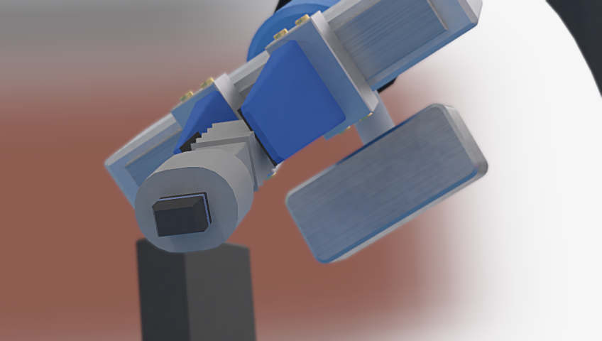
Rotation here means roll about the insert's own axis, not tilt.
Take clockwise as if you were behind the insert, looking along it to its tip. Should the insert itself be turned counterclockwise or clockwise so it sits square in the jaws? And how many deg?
Clockwise, 24°
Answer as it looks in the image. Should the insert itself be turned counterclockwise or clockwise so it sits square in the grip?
Counterclockwise
